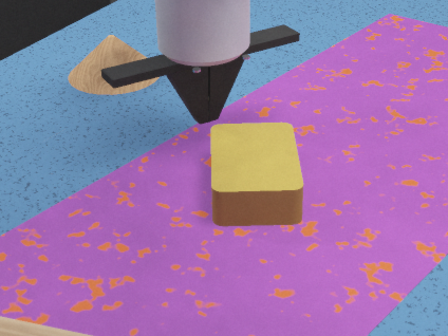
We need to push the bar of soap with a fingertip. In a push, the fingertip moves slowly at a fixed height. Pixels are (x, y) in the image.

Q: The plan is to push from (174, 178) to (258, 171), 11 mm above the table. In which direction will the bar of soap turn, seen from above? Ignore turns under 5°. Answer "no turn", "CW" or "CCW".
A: no turn
